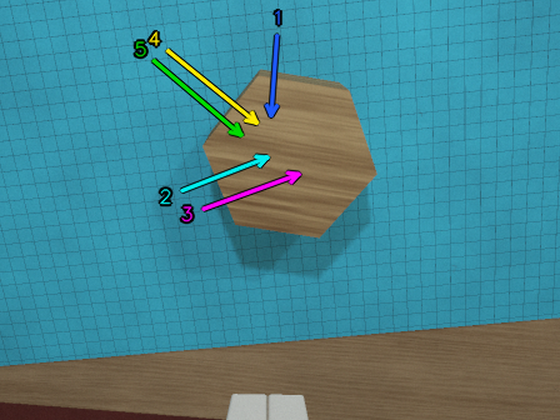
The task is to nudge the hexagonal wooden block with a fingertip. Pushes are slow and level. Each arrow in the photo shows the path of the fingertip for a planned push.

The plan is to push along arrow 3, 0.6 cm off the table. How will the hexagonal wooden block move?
It slides, and turns counterclockwise by about 30° (seen from above).
